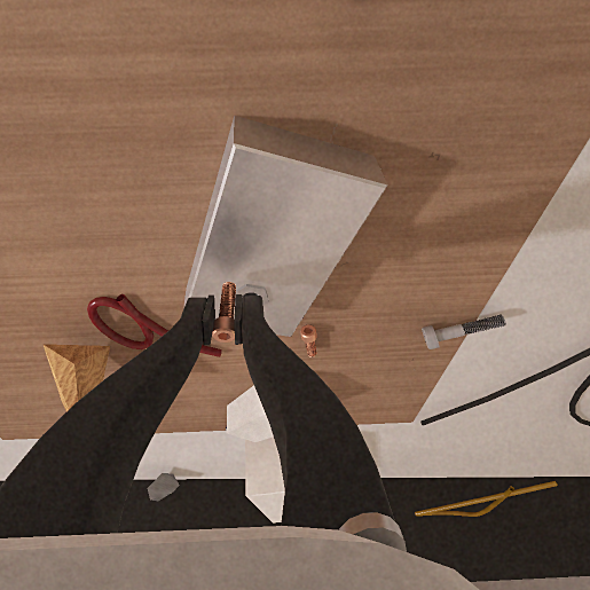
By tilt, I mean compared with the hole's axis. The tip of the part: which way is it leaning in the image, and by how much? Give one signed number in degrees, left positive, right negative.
-3.3°
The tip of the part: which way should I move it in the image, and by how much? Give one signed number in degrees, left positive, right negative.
3.3°
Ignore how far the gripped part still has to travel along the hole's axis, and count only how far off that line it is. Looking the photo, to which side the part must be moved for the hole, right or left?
Right
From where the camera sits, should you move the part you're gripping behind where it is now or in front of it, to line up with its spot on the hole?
Behind
